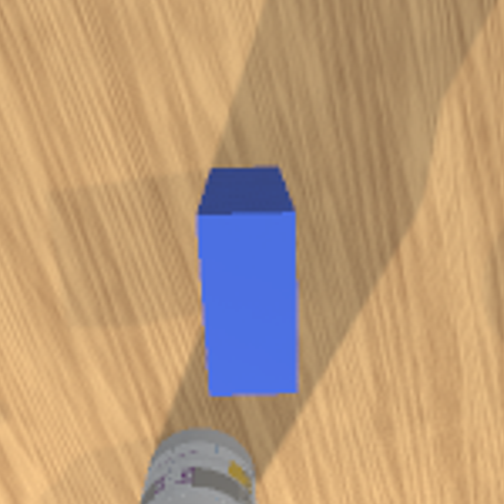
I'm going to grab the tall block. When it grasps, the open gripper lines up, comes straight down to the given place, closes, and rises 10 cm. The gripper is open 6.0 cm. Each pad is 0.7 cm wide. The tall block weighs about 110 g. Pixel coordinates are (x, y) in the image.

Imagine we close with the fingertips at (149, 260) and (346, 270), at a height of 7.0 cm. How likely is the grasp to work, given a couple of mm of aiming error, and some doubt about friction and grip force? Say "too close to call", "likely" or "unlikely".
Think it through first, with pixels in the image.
Way in: clear.
The fingers overlap it by 3.5 cm from their tips.
Width at the pads: 2.5 cm
Once gripped, the pads press on it head-on.
Weight: about 110 g
Center of mass: (248, 266), 0.4 cm horizontally from the middle of where it's gripped
The pads can hold that.
Answer: likely
